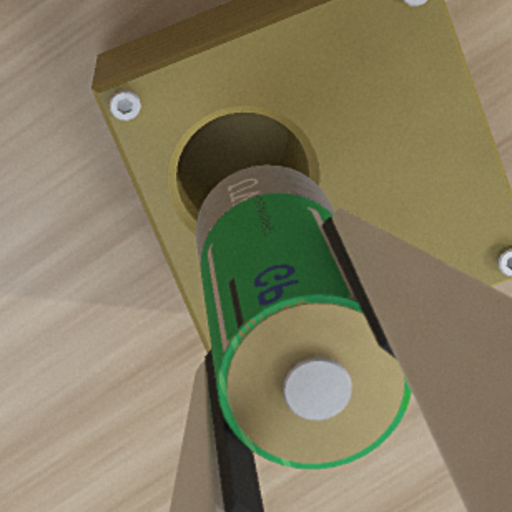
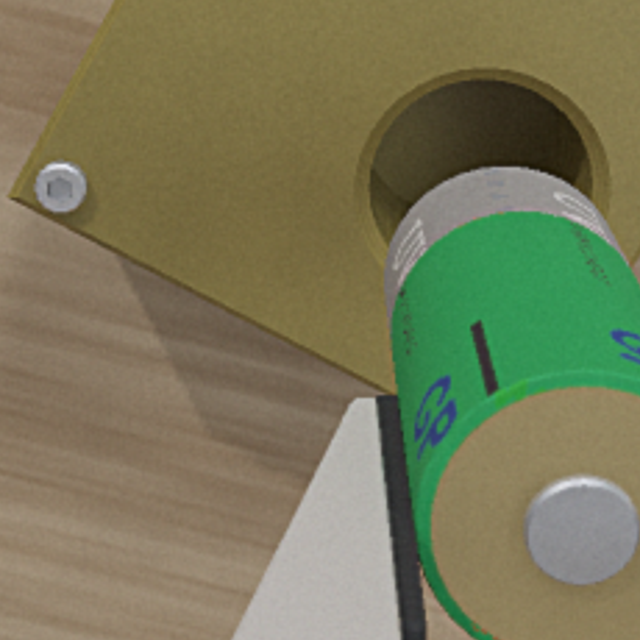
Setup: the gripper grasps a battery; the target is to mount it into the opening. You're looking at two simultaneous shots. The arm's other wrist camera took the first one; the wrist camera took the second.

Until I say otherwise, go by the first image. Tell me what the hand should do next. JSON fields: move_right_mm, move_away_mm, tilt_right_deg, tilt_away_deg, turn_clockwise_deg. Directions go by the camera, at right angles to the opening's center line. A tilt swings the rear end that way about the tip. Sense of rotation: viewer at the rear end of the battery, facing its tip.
{"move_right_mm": -1.0, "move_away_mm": 0.4, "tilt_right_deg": 0, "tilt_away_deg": 0, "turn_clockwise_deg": 0}
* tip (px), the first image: (265, 231)
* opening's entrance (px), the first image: (243, 179)
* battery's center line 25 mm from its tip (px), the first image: (286, 295)
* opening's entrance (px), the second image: (482, 192)
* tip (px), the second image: (501, 278)
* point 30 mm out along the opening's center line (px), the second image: (512, 283)
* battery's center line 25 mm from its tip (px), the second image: (534, 381)
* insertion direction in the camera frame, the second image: [0.00, -0.19, 0.98]
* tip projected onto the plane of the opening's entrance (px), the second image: (474, 190)
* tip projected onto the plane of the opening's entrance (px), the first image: (247, 176)
